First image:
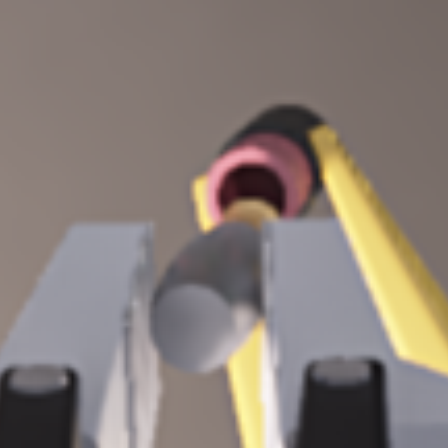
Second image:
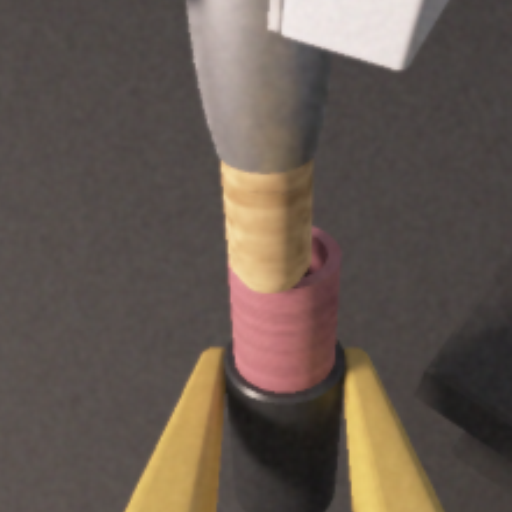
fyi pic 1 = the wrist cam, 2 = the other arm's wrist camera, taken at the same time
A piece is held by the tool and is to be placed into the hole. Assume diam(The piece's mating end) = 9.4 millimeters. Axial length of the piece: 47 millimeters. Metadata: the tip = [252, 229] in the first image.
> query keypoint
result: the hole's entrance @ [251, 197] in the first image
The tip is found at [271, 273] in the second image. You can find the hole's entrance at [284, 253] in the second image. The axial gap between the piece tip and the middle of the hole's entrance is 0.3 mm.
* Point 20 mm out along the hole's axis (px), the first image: [229, 224]
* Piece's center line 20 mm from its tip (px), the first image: [231, 265]
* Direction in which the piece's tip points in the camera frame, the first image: [0.14, -0.11, 0.98]
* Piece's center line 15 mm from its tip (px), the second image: [267, 158]
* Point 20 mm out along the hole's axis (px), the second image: [284, 94]
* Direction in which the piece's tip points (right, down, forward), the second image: [0.01, 0.75, 0.66]
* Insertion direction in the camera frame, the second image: [0.00, 0.77, 0.63]
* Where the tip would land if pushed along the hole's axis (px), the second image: [271, 275]
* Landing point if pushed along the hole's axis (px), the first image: [253, 228]

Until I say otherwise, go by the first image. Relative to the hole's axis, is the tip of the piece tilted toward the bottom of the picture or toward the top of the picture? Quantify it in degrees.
2° up

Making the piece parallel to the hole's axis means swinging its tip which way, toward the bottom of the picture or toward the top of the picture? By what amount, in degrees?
2° down

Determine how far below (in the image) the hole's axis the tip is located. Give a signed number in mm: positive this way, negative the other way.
5

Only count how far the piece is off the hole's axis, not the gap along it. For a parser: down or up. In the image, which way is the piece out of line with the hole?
down

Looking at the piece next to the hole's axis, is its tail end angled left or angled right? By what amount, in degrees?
0°
